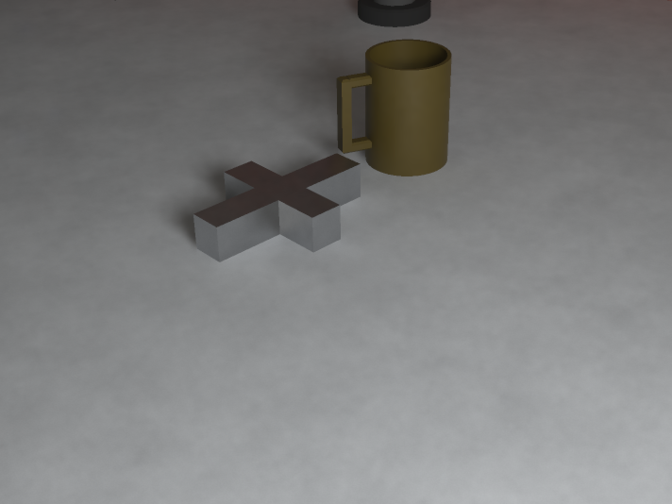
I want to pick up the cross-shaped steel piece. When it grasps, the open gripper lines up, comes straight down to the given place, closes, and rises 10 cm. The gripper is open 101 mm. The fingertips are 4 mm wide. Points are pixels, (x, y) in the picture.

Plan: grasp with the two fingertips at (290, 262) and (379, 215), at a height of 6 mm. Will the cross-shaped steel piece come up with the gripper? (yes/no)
no
